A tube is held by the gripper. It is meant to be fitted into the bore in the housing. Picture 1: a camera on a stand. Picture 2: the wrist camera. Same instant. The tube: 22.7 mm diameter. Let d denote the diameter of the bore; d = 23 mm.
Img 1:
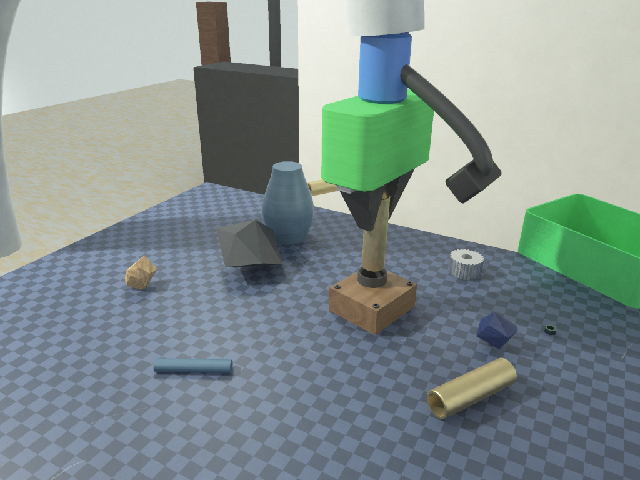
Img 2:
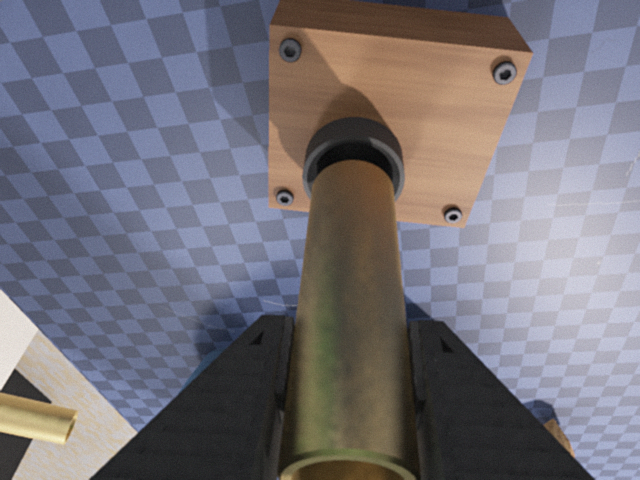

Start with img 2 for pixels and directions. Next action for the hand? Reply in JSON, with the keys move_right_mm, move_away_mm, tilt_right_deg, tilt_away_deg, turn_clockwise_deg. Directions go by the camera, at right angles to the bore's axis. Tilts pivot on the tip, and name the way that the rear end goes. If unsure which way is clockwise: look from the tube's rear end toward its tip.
{"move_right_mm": 0.1, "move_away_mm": 0.1, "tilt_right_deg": 0, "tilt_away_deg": 0, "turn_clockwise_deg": 0}
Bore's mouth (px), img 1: (372, 271)
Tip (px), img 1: (373, 265)
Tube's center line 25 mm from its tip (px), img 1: (374, 243)
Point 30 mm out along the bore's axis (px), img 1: (374, 245)
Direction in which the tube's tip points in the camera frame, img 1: [-0.01, 0.89, 0.45]
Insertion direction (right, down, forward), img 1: [-0.01, 0.90, 0.44]
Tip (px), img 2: (352, 195)
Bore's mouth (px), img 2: (353, 180)
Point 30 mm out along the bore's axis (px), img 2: (351, 253)
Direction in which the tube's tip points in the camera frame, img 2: [0.06, -0.67, 0.74]
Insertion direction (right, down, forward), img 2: [0.07, -0.68, 0.73]
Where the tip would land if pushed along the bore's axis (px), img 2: (352, 180)
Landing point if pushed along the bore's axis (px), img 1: (372, 271)
